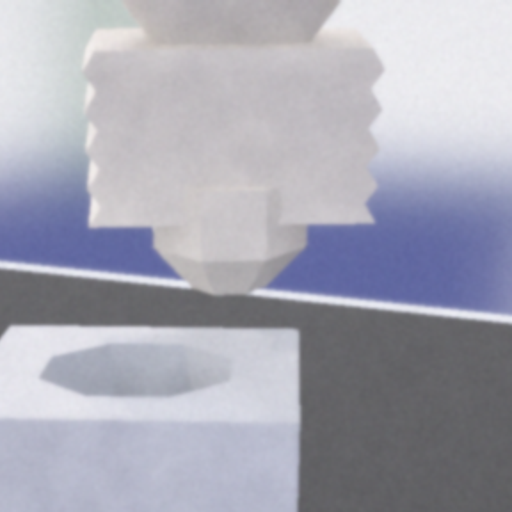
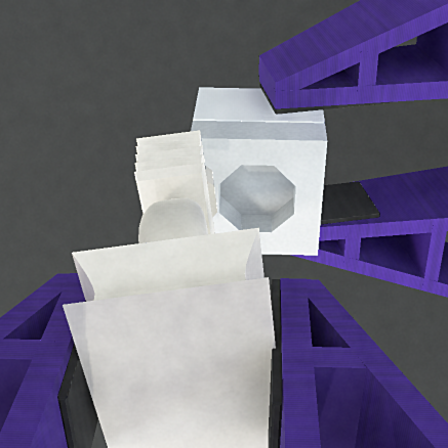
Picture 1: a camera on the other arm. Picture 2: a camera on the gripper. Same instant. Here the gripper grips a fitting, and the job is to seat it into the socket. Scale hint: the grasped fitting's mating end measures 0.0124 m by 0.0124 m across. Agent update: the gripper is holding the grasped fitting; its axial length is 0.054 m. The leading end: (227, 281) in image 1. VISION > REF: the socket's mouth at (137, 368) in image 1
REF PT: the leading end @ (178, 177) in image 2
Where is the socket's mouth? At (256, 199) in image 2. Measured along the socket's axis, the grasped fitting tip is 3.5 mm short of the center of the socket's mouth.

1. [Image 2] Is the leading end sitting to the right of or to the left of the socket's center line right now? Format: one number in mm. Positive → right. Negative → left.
-14.7
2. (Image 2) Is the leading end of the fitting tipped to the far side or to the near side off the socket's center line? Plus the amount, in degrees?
far side, 1 degree
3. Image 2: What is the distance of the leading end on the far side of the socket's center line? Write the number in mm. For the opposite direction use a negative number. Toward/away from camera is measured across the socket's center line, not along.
-4.7
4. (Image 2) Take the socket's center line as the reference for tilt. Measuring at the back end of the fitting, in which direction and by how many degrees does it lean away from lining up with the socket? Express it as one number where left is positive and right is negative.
-6°
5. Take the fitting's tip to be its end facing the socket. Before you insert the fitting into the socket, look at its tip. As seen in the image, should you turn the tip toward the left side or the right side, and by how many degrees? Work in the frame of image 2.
The right side, 6 degrees
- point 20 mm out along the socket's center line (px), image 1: (130, 92)
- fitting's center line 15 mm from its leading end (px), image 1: (229, 99)
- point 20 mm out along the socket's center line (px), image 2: (255, 260)
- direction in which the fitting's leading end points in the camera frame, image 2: [-0.09, -0.61, 0.79]
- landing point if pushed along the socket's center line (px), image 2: (180, 168)
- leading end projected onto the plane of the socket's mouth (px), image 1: (227, 322)
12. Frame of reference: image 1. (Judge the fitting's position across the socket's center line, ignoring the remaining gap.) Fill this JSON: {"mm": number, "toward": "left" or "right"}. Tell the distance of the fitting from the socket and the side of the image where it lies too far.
{"mm": 7.3, "toward": "right"}
